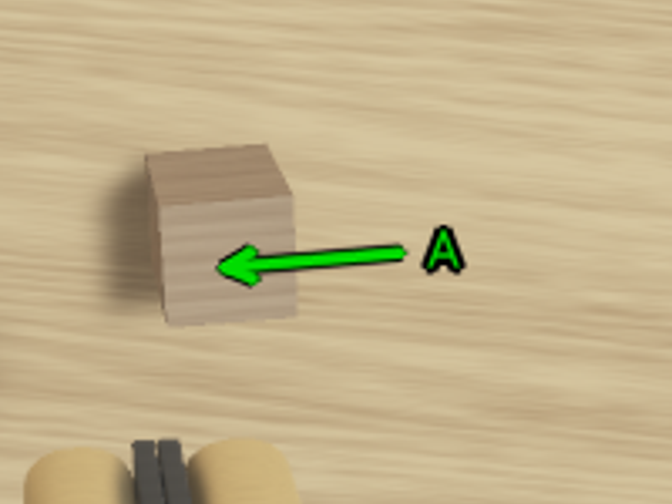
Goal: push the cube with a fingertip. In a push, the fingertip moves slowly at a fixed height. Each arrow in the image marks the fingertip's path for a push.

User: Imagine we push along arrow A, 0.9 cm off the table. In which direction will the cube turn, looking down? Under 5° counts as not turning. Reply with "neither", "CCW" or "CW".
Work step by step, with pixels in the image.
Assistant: The push goes from [399, 253] to [225, 267].
In the image, it goes mostly left.
The center of mass is at [218, 232]. Projected to the push's height, it's at [217, 228].
The push's line passes below the center of mass.
Pushing left, below the center of mass, turns it clockwise.
Answer: CW
